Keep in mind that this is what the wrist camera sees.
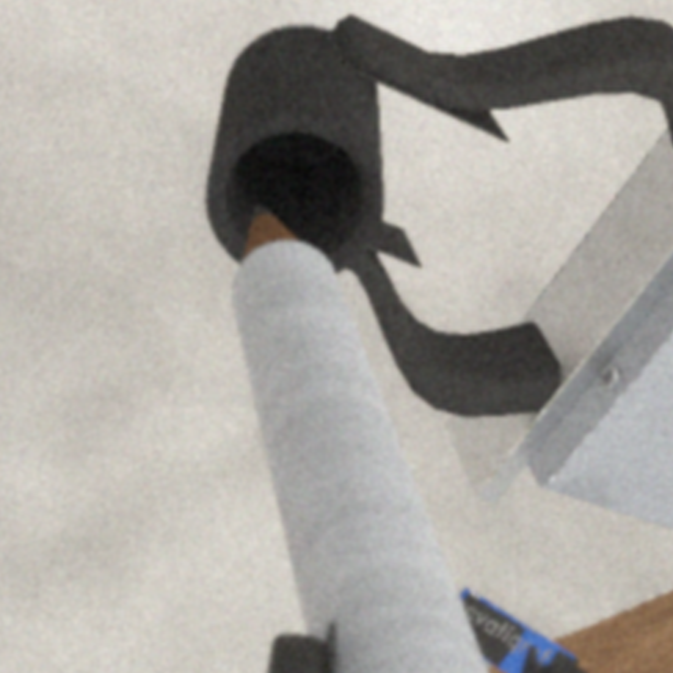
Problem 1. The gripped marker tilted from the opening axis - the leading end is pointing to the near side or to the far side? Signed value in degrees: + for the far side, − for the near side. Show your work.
Leading end at (259, 209)
50 mm back along its center line: (307, 368)
If it were straight, that would be at (239, 393)
The difference has a component of 27.9 px to the near side
At about 7.53 px/mm, that's 27.9 / 7.53 = 3.7 mm
Its back end leans asin(3.7 / 50) = 4° that way, so its leading end points to the far side
Answer: 4
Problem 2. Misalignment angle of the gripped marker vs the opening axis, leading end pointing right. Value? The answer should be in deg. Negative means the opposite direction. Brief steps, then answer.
Leading end at (259, 209)
50 mm back along its center line: (307, 368)
If it were straight, that would be at (239, 393)
The difference has a component of 65.8 px right
At about 8.76 px/mm, that's 65.8 / 8.76 = 7.5 mm
Its back end leans asin(7.5 / 50) = 9° that way, so its leading end points left
Answer: -9
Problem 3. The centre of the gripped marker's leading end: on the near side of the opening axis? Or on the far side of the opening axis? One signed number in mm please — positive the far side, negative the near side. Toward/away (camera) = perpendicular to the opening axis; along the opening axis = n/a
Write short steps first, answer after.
Leading end at (259, 209), opening at (294, 202)
Gap along the axis ≈ 11.3 mm
Pushed straight in, it lands at (262, 177)
Its miss has a component of 22.0 px to the near side
Scale that way ≈ 6.27 px/mm
Offset = 22.0 / 6.27 = 3.5 mm
Answer: -3.5
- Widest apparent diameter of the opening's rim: 140 px
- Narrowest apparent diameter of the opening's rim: 130 px
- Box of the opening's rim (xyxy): [225, 135, 364, 265]
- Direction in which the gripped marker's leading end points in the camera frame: [-0.14, -0.53, 0.84]
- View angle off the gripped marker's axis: 22 degrees
